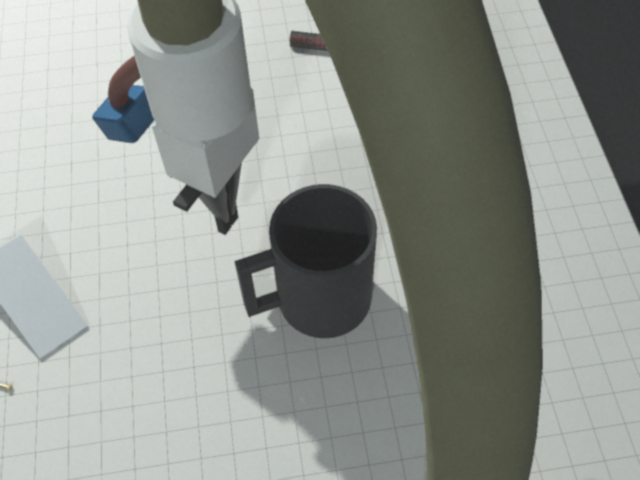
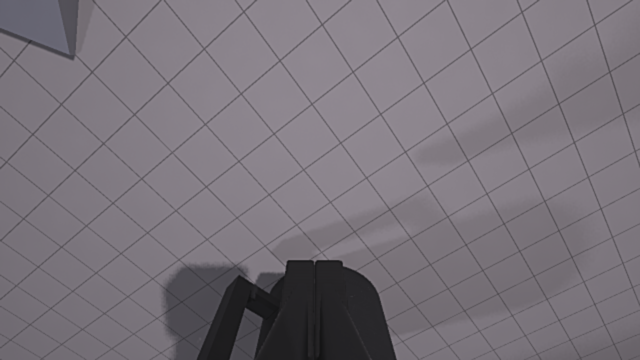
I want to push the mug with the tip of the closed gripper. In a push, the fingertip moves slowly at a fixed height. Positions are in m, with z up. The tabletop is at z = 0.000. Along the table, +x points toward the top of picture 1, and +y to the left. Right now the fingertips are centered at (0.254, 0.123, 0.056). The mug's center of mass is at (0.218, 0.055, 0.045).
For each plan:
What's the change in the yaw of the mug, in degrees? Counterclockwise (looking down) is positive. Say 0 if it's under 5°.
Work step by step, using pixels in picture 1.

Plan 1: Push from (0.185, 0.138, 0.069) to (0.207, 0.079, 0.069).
Center of mass: (316, 271)
Path: (201, 296) to (282, 268)
Looking along the push, its line passes 0.001 m right of the center of mass.
That leaves almost no lever to turn it.
Answer: 0
